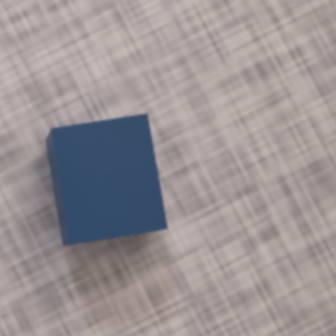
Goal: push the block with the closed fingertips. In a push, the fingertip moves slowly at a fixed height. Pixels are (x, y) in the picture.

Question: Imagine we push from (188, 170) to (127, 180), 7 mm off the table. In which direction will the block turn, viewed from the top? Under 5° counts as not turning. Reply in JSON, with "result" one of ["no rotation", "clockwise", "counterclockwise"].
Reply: {"result": "no rotation"}
